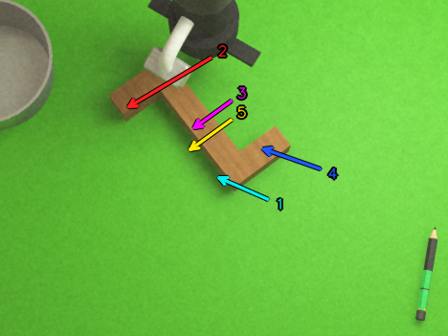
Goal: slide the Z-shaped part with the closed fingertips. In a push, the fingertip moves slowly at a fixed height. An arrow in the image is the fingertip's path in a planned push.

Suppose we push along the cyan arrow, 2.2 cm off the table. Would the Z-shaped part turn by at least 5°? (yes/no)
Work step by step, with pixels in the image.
The push goes from [267, 199] to [219, 177].
In the image, it goes mostly left.
The center of mass is at [199, 123].
The push's line passes below the center of mass.
Pushing left, below the center of mass, turns it clockwise.
Answer: yes
